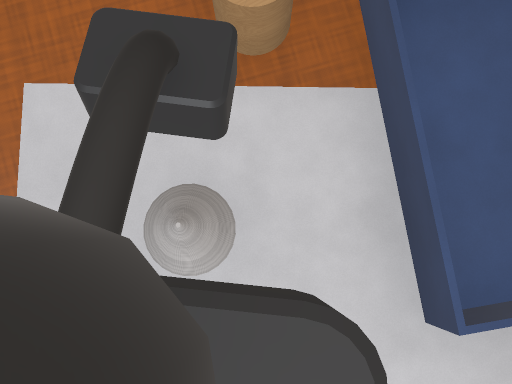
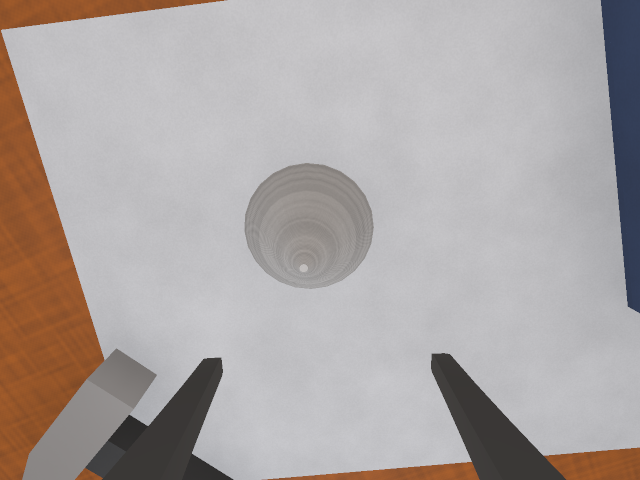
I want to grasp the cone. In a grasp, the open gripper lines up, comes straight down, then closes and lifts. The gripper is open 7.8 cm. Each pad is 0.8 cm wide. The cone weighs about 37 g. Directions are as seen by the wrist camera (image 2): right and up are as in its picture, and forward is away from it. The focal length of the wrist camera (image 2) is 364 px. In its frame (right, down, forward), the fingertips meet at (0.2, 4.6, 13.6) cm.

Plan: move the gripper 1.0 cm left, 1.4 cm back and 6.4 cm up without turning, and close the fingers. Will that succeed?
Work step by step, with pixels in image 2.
Open fingertips: (181, 187) and (413, 181)
Their height above the table: 2.9 cm
Way in: clear.
Between the pads: nothing. They close 0.8 cm to the side of it.
Answer: No

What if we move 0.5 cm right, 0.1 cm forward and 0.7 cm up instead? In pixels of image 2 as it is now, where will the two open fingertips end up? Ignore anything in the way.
(237, 345) and (444, 341)

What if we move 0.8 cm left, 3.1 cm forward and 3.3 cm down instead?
(223, 413) and (393, 410)

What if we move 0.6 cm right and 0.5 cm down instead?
(238, 376) and (447, 372)

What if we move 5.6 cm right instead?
(370, 364) and (580, 360)

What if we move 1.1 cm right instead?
(250, 364) and (459, 360)
